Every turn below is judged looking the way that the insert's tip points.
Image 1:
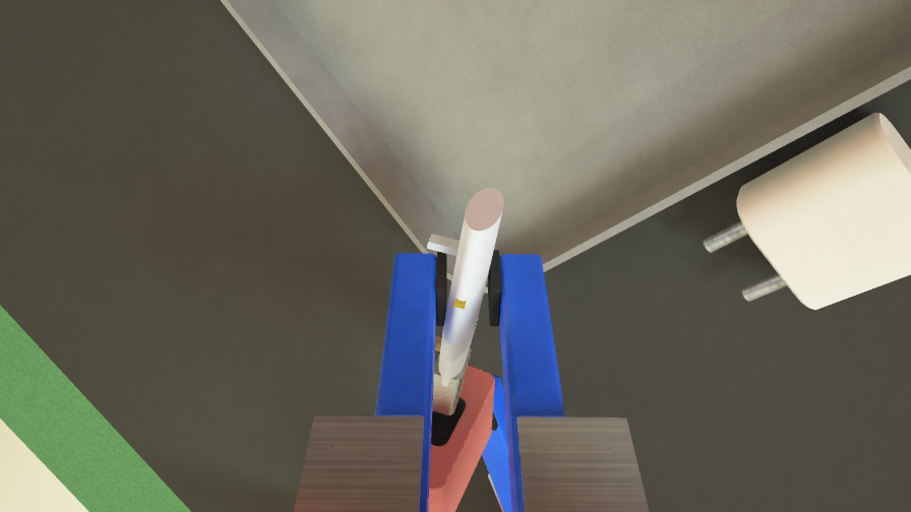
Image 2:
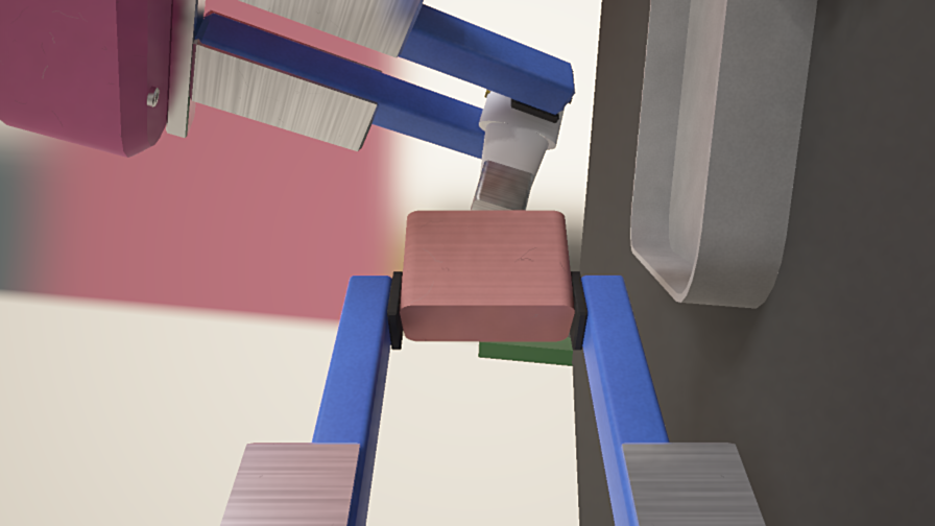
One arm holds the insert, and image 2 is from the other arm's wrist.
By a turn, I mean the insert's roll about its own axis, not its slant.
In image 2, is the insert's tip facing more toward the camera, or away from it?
Toward

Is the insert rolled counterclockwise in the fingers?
No
